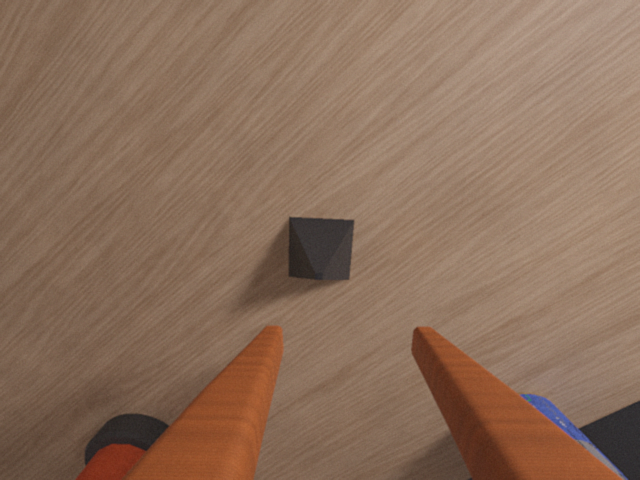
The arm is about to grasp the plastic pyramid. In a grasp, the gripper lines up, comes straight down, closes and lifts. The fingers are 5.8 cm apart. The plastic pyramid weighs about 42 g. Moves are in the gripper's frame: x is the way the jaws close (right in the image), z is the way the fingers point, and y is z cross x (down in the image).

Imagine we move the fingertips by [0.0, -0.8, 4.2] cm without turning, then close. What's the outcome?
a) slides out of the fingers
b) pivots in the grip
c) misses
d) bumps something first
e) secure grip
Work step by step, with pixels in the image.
Open fingertips: [293, 281] and [388, 282]
Their height above the table: 4.7 cm
Way in: clear.
The fingers overlap it by 0.4 cm from their tips.
Width at the pads: 0.7 cm
Once gripped, the pads press on it about 25° from head-on.
Weight: about 42 g
Center of mass: [319, 255], 0.1 cm horizontally from the middle of where it's gripped
The pads can hold that.
Answer: e

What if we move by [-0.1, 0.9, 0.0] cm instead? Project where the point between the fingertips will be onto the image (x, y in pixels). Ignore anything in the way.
[344, 356]

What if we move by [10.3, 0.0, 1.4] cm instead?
[551, 321]

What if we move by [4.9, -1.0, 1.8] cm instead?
[441, 299]

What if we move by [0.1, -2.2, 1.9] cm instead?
[346, 276]
